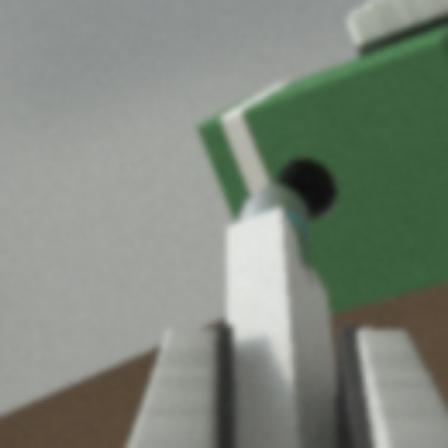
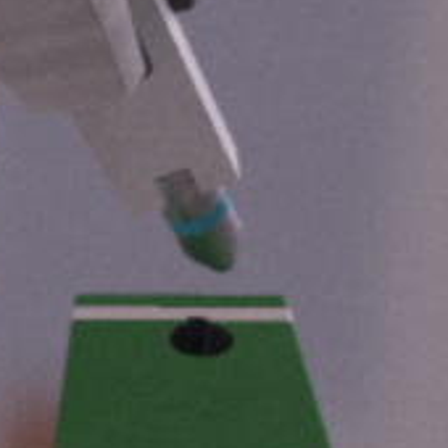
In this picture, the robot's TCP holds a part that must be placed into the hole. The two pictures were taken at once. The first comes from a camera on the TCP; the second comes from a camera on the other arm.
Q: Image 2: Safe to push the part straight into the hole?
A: No. Swing the part's tail end 23.1 degrees right and 16.7 degrees away from the camera, pivoting on its leading end. Roll it 2.8 degrees counterclockwise, as seen from its tail end. Shift the part 1.9 mm left. Then guide it straight in.
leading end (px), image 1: [273, 193]
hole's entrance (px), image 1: [306, 188]
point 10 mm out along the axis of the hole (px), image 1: [271, 219]
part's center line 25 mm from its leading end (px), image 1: [286, 390]
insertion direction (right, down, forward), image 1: [0.40, -0.11, 0.91]
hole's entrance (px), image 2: [200, 338]
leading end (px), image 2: [224, 263]
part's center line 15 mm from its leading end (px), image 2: [160, 139]
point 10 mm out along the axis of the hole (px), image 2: [204, 245]
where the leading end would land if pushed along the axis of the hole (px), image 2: [220, 341]
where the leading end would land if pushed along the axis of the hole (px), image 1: [302, 169]
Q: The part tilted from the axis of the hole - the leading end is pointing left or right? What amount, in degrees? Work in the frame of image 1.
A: left, 21.9 degrees
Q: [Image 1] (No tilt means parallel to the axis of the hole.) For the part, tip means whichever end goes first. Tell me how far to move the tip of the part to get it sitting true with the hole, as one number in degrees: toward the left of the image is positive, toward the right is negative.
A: -21.9°
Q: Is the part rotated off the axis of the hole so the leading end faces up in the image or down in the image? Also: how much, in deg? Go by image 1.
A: up, 16.8 degrees
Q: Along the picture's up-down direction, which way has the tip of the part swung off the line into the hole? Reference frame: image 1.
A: Upward
